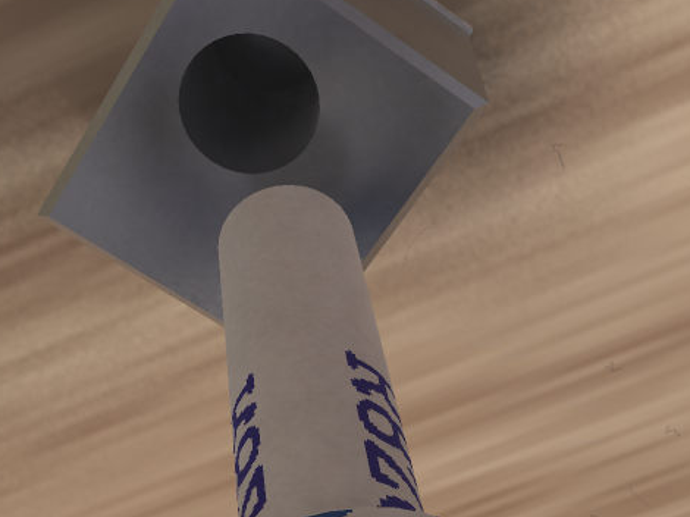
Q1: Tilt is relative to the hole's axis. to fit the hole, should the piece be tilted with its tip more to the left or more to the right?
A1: right
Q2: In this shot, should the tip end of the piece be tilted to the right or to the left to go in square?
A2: It should be tilted to the right.
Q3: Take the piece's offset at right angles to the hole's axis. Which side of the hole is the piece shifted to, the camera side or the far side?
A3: The far side, 10.0 mm.
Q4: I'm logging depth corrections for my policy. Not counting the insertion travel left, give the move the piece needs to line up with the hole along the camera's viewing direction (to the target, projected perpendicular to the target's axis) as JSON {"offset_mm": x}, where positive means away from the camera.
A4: {"offset_mm": -10.0}
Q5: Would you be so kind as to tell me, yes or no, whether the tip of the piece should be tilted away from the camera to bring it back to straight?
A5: Yes
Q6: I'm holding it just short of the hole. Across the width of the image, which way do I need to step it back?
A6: To the left.
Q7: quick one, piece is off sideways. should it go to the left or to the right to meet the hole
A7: to the left
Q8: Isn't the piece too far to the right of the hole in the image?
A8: Yes
